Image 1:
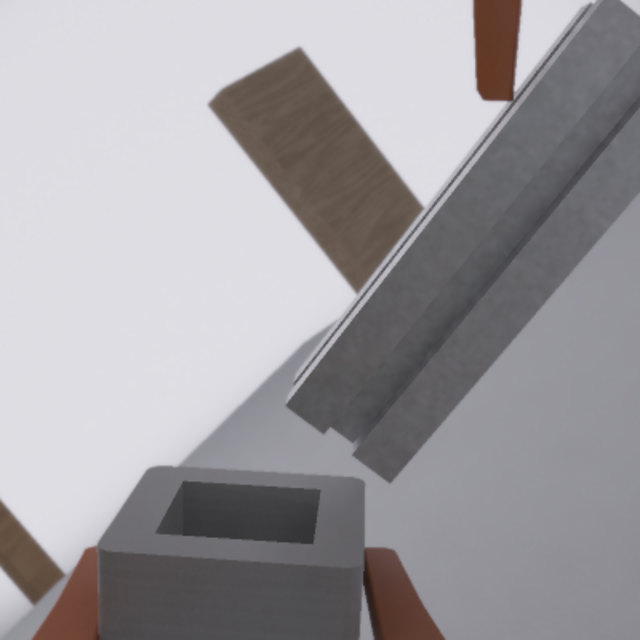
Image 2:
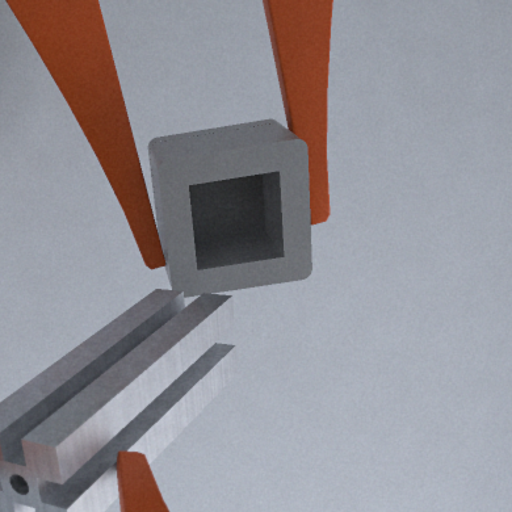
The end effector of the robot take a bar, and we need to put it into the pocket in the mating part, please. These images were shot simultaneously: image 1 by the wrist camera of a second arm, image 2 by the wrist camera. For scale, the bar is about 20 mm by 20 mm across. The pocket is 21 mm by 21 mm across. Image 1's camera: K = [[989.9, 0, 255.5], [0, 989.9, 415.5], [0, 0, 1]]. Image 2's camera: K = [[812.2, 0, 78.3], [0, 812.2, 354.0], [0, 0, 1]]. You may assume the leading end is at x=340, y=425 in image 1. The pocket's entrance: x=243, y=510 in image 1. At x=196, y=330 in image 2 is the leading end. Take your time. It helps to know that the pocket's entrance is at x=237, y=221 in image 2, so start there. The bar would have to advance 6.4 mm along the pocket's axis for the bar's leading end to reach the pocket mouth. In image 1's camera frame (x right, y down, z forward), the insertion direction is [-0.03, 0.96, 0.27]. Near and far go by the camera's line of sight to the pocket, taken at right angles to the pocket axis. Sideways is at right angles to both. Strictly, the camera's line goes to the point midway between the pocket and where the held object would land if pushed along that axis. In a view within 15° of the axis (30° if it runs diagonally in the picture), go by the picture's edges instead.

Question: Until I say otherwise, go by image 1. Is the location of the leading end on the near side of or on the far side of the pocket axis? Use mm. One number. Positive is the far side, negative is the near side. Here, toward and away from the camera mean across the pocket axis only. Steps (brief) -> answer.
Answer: Image 1: leading end at x=340, y=425, pocket at x=243, y=510
Image 2: leading end at x=196, y=330, pocket at x=237, y=221
Let g be the gap along the axis, d the offset away from image 1's camera, and s the offset to the right in image 1
s ≈ 14.1 mm
In image 1 it looks 13.9 mm out along the axis: 0.93 g + 0.36 d - 0.02 s = 13.9
In image 2 it looks 16.3 mm out along the axis: 0.34 g + 0.86 d - 0.38 s = 16.3
Solving: g = 6.5 mm, d = 22.6 mm
Answer: 22.6

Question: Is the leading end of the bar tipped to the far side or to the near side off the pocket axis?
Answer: far side

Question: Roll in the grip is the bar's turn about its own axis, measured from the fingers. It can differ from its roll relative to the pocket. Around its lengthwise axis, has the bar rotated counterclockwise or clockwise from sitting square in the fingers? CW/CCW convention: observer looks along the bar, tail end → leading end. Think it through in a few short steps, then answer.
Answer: Across its leading end, its midline runs from x=291, y=388 to x=390, y=461
Square in the fingers, that would run from x=293, y=385 to x=388, y=465
So it's rolled about 13° counterclockwise
Answer: counterclockwise
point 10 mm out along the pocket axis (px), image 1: x=244, y=442
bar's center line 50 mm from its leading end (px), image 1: x=550, y=167
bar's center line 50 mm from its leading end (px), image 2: x=82, y=429
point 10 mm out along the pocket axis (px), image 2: x=245, y=234
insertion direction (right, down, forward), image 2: [-0.01, -0.43, 0.90]
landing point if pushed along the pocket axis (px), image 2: x=193, y=320
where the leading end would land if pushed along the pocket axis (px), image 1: x=338, y=463

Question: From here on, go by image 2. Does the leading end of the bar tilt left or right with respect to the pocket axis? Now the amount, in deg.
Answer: right, 32°

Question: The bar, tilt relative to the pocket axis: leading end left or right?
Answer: right

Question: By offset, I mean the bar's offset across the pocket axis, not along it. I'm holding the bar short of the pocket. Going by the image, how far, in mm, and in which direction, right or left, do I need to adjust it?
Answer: 19.6 mm, right

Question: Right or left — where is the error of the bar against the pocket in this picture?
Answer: Left
